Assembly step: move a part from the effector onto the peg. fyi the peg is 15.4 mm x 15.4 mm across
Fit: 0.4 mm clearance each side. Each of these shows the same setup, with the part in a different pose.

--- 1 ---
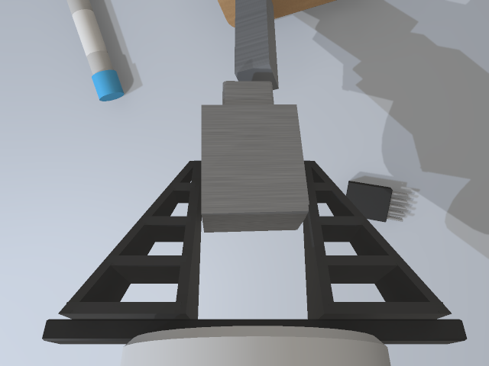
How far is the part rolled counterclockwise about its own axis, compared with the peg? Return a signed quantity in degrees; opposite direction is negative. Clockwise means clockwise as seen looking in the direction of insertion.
-23
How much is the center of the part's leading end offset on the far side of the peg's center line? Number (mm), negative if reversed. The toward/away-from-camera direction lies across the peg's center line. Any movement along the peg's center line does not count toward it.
2.3
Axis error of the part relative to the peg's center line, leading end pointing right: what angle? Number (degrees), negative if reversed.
-2
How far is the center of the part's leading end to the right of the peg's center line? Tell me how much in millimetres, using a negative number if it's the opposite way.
-5.0
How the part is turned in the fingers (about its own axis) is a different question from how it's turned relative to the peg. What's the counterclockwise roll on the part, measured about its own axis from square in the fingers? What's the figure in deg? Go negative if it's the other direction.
-4
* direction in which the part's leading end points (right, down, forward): [-0.05, -0.91, 0.40]

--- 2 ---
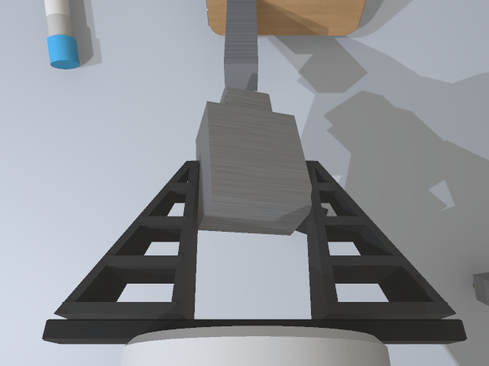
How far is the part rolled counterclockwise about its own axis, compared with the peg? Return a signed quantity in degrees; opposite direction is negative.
-17
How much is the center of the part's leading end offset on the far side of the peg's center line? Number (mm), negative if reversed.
4.3
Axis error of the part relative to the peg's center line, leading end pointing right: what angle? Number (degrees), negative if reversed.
-5
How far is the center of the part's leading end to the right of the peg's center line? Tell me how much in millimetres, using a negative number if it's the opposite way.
0.2
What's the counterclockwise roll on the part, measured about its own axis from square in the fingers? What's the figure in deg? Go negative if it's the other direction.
-17
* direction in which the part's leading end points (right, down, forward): [-0.09, -0.82, 0.57]

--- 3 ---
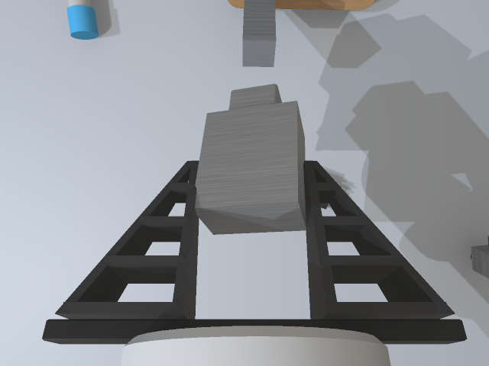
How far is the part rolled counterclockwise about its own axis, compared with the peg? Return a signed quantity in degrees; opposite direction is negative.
15
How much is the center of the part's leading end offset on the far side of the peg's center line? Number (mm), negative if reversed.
2.7
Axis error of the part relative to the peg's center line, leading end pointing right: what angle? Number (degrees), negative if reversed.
2
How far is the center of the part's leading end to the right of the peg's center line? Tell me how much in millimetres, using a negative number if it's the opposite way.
0.2
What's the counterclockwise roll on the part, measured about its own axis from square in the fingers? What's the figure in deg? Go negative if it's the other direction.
15
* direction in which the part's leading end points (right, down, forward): [0.07, -0.85, 0.52]

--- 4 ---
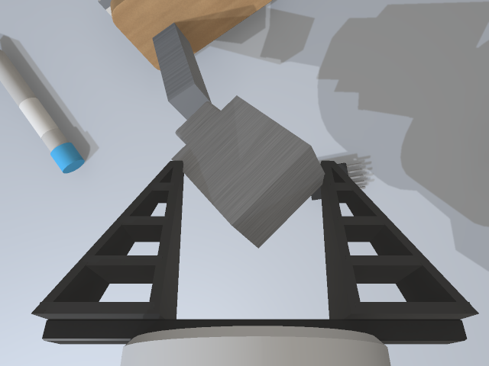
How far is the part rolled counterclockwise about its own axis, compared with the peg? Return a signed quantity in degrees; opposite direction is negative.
-3
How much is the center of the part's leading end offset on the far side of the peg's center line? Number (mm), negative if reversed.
-0.1
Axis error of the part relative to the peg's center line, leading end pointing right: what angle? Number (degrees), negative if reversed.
-20
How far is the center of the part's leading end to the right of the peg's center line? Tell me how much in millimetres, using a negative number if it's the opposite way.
1.7
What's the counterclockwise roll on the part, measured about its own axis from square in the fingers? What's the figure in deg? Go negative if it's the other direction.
30
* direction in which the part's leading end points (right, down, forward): [-0.57, -0.53, 0.63]

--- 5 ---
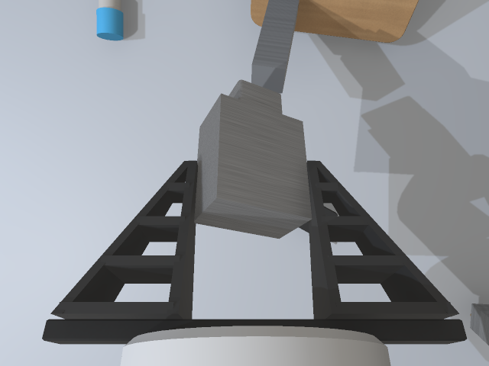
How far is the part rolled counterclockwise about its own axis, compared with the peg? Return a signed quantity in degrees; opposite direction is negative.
-27
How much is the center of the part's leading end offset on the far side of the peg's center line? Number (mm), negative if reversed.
-2.1
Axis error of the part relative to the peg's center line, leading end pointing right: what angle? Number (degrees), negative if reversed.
-11
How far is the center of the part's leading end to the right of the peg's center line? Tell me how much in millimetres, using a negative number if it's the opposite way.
-5.3
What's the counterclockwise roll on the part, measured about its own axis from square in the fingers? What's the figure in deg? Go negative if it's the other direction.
-27
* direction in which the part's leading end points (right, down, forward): [0.00, -0.87, 0.49]

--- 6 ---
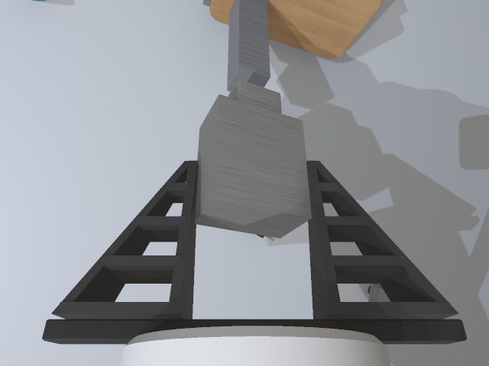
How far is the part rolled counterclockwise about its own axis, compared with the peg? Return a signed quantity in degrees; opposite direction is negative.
-3
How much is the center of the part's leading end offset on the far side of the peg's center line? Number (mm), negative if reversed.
-2.0
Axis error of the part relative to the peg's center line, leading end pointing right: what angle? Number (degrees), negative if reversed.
0
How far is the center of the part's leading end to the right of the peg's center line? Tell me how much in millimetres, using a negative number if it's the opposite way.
0.8
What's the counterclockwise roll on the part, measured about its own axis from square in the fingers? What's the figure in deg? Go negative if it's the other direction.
-25
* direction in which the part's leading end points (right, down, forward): [0.00, -0.87, 0.49]

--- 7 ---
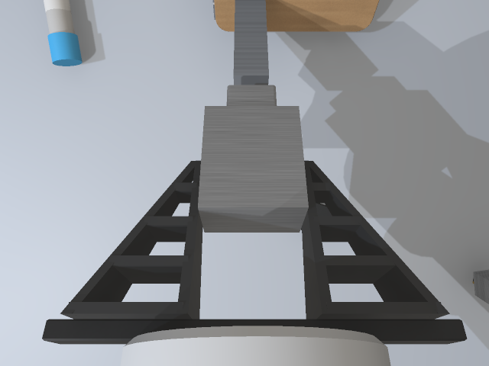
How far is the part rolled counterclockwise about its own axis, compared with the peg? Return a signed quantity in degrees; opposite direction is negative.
0
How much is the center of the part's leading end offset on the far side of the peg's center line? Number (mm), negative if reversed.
0.0
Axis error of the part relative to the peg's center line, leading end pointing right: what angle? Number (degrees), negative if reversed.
0
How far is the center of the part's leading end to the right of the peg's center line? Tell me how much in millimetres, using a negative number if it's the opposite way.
0.0
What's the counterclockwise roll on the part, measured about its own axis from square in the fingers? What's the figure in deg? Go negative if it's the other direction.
0
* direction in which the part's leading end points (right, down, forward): [0.00, -0.87, 0.49]
